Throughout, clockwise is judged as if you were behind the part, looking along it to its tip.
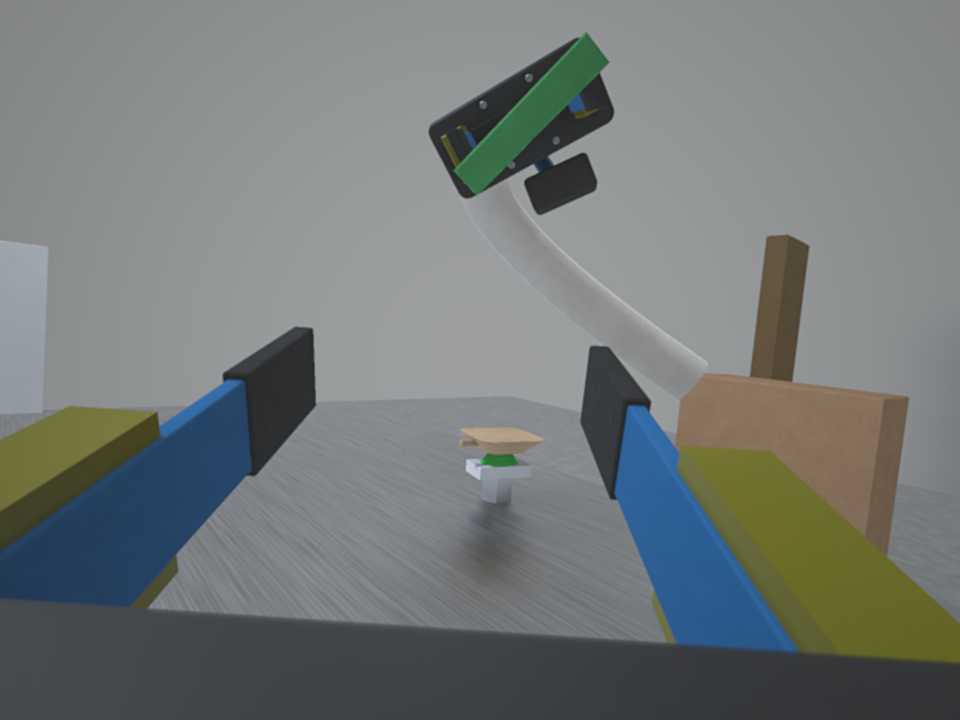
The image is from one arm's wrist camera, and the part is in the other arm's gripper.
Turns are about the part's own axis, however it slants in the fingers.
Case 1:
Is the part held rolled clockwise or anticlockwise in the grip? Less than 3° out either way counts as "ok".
Clockwise
